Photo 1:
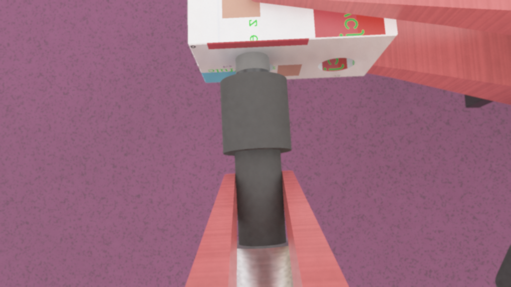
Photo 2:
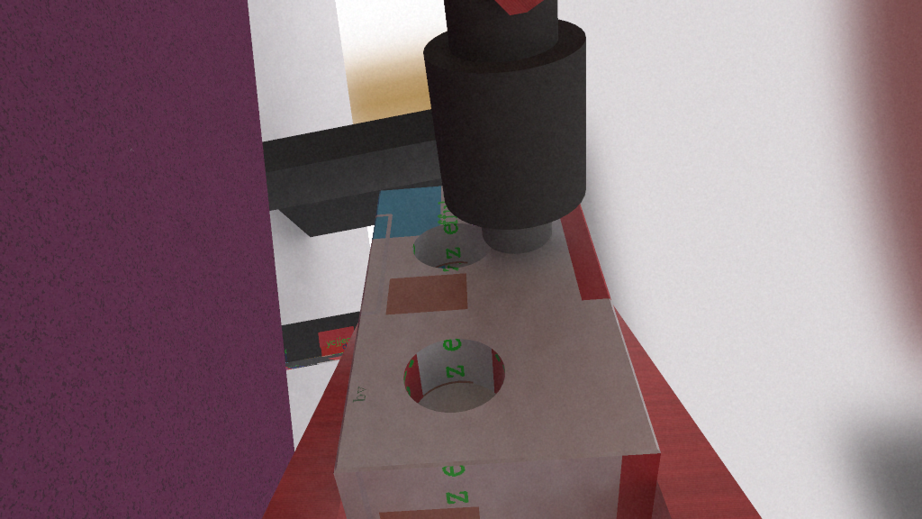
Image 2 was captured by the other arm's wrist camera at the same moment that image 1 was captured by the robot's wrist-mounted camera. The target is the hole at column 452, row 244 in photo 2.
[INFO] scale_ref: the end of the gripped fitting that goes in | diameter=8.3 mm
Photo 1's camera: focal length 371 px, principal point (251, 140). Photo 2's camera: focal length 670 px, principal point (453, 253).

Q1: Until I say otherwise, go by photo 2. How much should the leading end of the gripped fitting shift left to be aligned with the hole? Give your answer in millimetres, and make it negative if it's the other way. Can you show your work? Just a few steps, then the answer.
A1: Tip at (517, 234), hole at (452, 244)
Gap along the axis ≈ 0.3 mm
Pushed straight in, it lands at (517, 236)
Its miss has a component of 65.5 px right
Scale that way ≈ 8.38 px/mm
Offset = 65.5 / 8.38 = 7.8 mm
Final answer: +7.8
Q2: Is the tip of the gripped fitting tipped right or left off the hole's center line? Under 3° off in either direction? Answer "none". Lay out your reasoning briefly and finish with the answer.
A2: Tip at (517, 234)
20 mm back along its center line: (505, 72)
If it were straight, that would be at (511, 71)
The difference has a component of 6.3 px left
At about 9.81 px/mm, that's 6.3 / 9.81 = 0.6 mm
Its tail end leans asin(0.6 / 20) = 2° that way, so its tip points right
Final answer: none
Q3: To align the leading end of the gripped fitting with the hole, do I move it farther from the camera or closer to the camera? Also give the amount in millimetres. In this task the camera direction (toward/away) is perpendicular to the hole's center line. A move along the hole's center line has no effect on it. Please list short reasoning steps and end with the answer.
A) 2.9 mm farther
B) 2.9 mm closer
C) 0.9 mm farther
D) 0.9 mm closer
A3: Photo 2: tip at (517, 234), hole at (452, 244)
Photo 1: tip at (252, 58), hole at (255, 68)
Let g be the gap along the axis, d the offset away from photo 2's camera, and s the offset to the right in photo 2
s ≈ 7.8 mm
In photo 2 it looks 0.5 mm out along the axis: 0.83 g + 0.56 d - 0.03 s = 0.5
In photo 1 it looks -0.8 mm across the axis (right is positive): -1.0 d + 0.01 s = -0.8
Solving: g = 0.3 mm, d = 0.9 mm
Final answer: D
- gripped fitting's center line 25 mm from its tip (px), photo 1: (257, 159)
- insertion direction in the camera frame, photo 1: [-0.04, -0.98, 0.17]
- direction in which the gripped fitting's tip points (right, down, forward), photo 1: [-0.05, -0.99, 0.14]
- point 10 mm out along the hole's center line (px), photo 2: (444, 170)
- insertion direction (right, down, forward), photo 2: [0.08, 0.82, 0.57]
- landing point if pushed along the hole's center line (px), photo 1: (252, 57)
